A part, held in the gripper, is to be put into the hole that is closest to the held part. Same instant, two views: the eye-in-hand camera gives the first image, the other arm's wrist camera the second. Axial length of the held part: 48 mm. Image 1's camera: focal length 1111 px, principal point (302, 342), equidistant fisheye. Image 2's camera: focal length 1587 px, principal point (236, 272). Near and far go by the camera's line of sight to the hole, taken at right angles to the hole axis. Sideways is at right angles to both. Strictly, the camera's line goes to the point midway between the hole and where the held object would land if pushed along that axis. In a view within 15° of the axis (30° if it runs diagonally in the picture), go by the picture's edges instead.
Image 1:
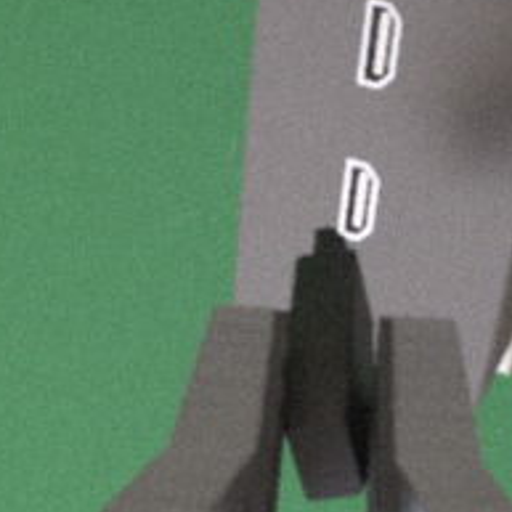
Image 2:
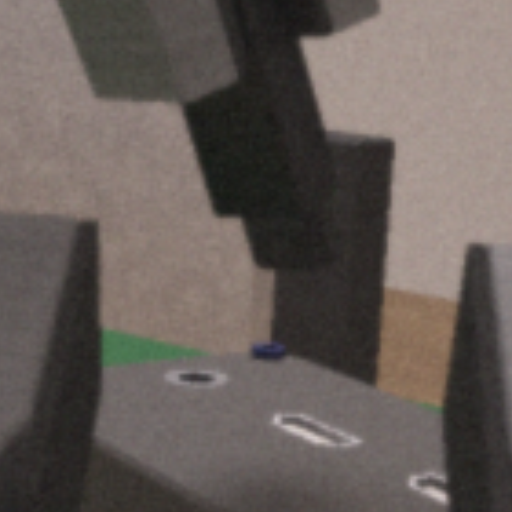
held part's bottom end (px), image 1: (337, 261)
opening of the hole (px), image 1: (358, 201)
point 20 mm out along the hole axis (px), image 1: (316, 246)
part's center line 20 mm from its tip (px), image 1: (333, 334)
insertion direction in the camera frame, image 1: [0.41, -0.48, 0.78]
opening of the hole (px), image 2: (311, 430)
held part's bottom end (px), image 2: (295, 263)
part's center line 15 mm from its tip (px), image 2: (266, 164)
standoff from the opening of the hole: 25 mm
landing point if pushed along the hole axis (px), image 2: (284, 438)
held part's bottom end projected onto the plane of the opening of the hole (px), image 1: (390, 203)
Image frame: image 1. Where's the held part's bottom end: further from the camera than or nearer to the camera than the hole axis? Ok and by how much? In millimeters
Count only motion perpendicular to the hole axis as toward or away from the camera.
nearer, 4 mm
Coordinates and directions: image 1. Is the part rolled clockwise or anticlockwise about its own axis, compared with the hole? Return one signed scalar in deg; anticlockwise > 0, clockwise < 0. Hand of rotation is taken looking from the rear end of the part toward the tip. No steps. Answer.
18
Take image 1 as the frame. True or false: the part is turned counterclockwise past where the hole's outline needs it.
True
